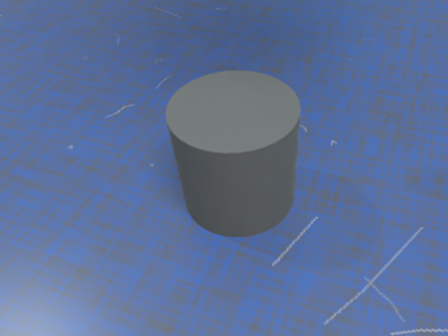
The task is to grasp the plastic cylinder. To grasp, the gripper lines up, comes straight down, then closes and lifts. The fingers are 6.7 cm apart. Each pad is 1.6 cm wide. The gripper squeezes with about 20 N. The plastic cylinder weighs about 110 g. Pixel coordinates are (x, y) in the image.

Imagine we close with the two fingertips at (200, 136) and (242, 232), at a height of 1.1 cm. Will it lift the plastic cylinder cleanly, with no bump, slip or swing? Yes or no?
Yes
